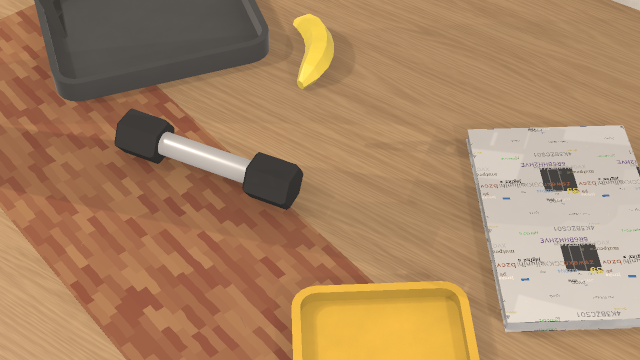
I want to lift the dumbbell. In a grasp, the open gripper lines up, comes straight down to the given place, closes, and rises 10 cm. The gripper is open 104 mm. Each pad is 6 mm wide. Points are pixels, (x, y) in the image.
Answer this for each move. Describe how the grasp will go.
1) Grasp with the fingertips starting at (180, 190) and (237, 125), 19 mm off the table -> It's held firmly, and lifts cleanly.
